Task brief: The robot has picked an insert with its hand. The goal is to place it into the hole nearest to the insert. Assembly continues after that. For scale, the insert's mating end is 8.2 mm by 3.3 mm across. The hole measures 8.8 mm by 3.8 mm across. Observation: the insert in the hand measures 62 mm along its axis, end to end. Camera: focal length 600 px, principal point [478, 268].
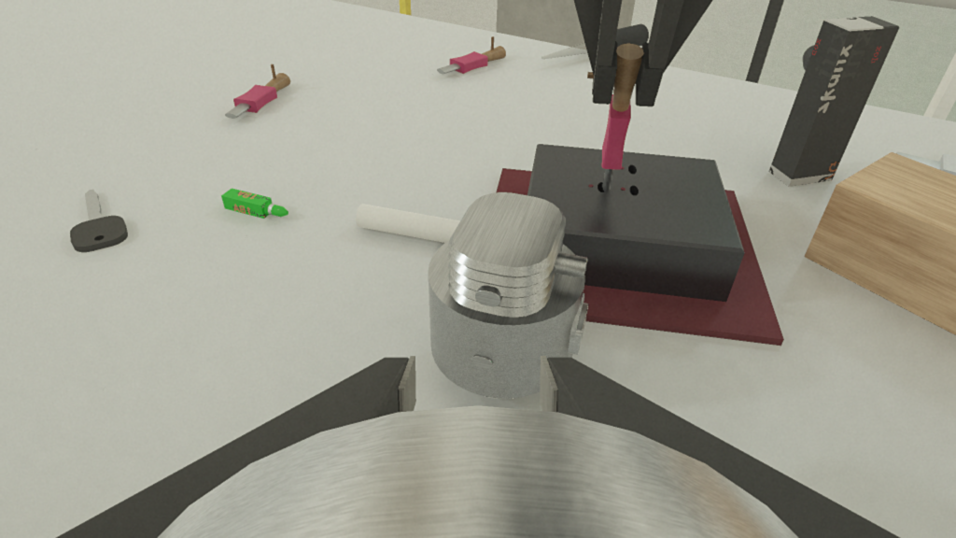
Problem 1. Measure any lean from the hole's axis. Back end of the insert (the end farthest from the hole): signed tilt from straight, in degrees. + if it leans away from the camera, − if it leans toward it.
-11°
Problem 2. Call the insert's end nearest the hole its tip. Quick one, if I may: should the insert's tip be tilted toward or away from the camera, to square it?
Toward
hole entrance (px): [601, 187]
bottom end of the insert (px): [606, 186]
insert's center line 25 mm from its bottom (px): [614, 138]
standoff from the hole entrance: 1 mm
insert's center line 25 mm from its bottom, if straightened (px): [616, 132]
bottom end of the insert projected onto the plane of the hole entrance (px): [606, 188]
